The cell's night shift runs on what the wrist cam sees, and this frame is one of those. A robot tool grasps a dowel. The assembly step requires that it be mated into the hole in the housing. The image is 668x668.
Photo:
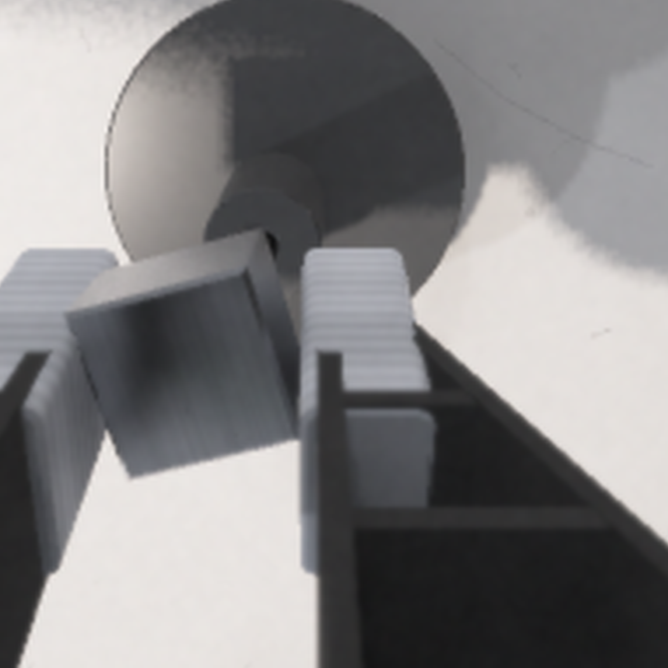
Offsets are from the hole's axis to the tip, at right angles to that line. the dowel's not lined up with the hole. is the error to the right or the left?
to the left
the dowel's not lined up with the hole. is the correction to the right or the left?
to the right
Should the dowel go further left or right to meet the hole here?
right
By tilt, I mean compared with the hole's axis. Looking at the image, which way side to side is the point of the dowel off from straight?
Right
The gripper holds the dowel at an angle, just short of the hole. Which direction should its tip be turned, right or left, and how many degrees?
Left, 2 degrees
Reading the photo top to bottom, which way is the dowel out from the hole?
Toward the top
